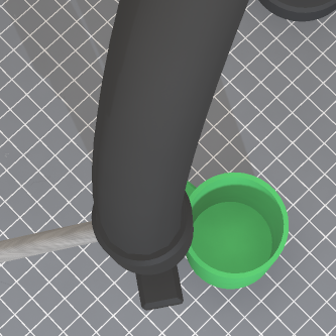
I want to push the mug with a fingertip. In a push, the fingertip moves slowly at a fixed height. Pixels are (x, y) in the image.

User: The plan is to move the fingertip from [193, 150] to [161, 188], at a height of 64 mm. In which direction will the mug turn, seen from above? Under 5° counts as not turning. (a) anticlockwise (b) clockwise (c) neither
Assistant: a
